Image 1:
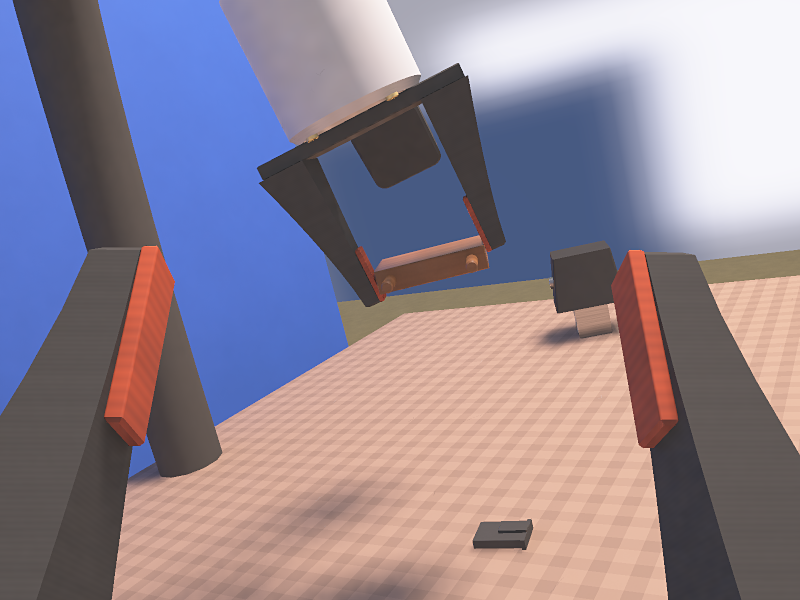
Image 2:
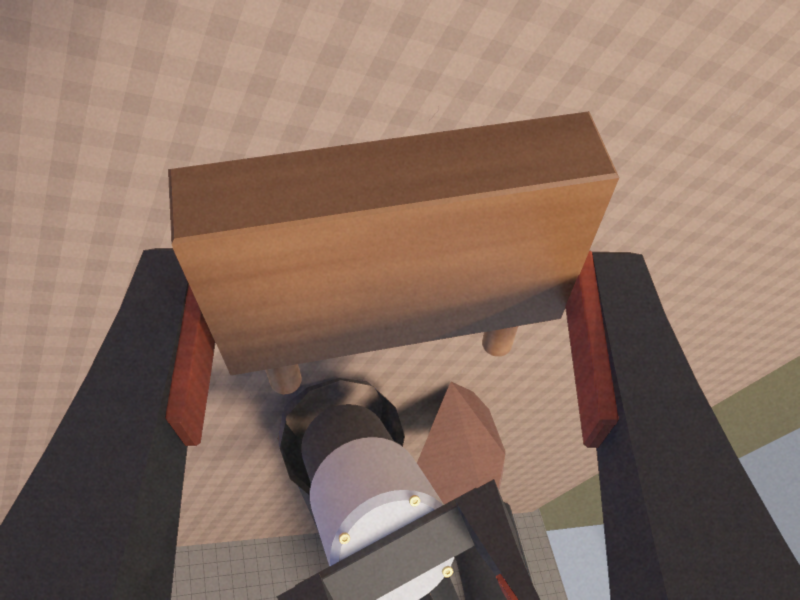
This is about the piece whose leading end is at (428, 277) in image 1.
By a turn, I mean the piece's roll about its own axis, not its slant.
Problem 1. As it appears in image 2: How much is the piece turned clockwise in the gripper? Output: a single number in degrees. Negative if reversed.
-11
